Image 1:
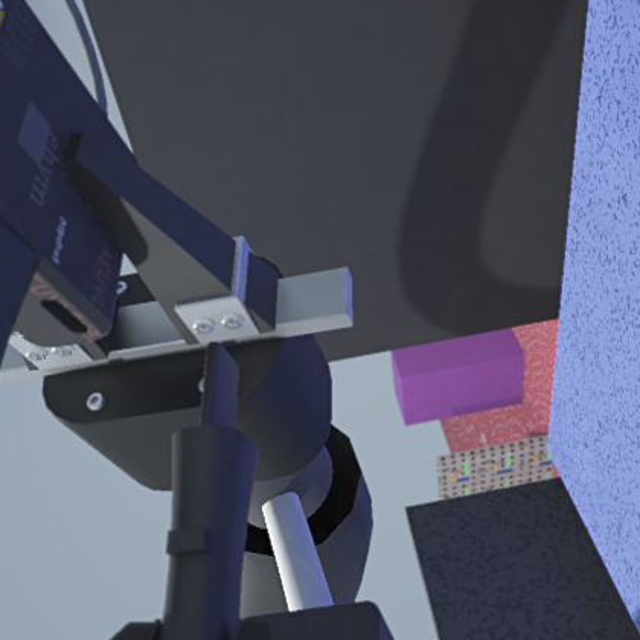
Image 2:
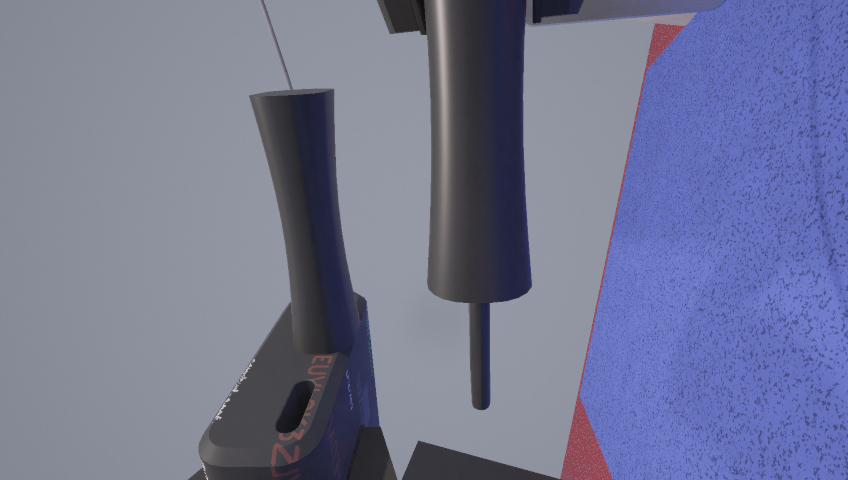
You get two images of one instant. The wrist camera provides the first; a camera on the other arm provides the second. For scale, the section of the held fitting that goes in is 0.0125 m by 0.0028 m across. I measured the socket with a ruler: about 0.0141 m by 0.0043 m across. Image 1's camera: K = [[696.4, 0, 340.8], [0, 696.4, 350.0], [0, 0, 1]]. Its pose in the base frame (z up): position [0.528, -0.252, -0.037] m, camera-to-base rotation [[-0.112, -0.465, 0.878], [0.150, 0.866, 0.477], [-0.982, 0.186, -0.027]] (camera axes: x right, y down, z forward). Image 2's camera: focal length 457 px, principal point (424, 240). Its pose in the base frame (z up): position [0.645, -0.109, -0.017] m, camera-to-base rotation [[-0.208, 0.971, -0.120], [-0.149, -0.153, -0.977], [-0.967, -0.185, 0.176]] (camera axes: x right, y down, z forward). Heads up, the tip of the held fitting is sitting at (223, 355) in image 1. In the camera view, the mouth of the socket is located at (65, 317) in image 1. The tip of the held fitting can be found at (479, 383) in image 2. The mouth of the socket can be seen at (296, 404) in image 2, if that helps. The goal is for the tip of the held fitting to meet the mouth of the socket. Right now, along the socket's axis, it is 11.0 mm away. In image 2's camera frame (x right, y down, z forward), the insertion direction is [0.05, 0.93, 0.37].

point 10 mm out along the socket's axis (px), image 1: (56, 358)
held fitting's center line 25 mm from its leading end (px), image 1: (214, 470)
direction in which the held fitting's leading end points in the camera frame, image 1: [-0.01, -0.86, 0.50]
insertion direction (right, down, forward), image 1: [-0.02, -0.86, 0.50]
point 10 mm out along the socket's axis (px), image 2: (288, 360)
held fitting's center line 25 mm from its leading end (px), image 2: (477, 238)
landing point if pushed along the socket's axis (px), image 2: (479, 436)
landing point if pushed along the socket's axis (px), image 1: (226, 311)
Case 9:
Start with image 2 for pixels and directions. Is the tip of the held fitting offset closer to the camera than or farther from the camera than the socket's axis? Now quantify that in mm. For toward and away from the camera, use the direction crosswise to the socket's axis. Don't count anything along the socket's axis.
15 mm closer
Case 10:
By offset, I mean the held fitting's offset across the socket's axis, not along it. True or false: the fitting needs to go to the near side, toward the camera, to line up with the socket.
False
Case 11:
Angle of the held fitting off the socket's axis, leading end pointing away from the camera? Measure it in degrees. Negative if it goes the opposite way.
-0.3
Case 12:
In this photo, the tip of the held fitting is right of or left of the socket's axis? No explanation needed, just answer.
right
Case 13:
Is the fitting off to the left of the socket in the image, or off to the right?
It's off to the right.
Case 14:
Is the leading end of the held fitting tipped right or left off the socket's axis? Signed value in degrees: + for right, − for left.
0.5
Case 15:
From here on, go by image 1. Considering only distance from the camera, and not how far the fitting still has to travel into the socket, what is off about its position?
It is too close to the camera
